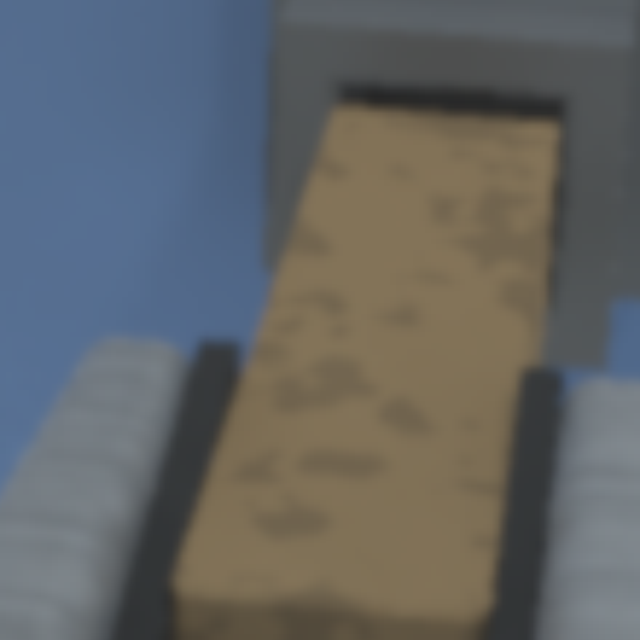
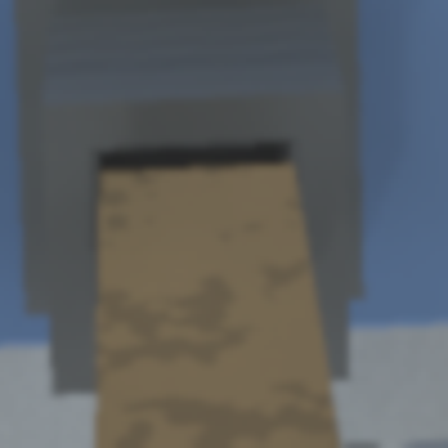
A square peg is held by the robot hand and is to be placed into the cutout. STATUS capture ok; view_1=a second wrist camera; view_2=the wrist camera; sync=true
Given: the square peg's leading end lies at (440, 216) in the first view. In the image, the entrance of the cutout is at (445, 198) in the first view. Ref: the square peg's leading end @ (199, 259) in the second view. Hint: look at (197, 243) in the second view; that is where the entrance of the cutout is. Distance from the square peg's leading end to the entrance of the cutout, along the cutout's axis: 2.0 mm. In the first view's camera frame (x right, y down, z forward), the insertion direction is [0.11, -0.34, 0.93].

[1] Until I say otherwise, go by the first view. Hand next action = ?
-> It's lined up and straight, so slide it straight in.
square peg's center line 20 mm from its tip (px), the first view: (397, 408)
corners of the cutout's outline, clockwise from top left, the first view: (338, 85), (563, 102), (549, 310), (330, 291)
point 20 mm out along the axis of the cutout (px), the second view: (211, 445)
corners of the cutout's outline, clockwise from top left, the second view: (98, 155), (291, 145), (296, 331), (103, 341)
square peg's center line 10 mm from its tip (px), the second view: (206, 354)
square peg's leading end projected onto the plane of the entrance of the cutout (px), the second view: (198, 242)
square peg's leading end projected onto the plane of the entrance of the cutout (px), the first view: (444, 200)
